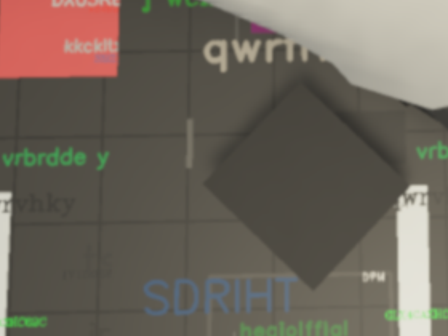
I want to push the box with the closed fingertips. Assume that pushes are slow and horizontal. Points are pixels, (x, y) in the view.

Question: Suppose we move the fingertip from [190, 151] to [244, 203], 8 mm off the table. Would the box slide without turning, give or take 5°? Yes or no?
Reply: No
